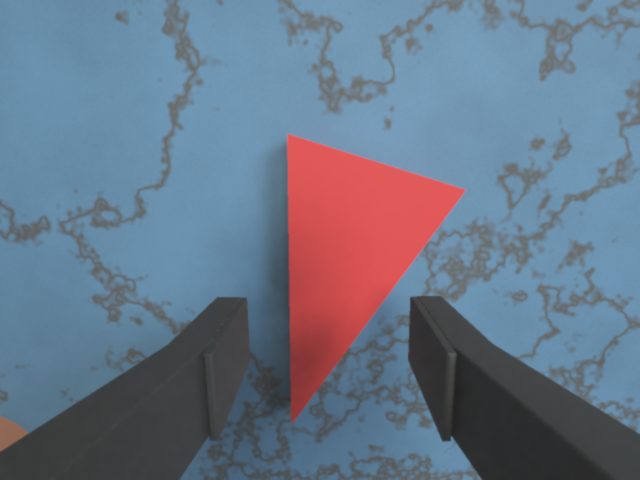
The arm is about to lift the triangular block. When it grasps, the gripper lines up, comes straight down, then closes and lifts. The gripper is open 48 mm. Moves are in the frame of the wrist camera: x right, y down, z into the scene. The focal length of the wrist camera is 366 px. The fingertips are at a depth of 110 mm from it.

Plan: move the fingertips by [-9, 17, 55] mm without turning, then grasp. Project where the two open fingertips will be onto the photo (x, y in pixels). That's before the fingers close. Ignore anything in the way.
[252, 337] and [359, 337]

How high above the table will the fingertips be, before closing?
0 mm

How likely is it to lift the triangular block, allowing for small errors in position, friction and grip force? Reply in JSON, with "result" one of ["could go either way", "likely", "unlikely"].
{"result": "could go either way"}
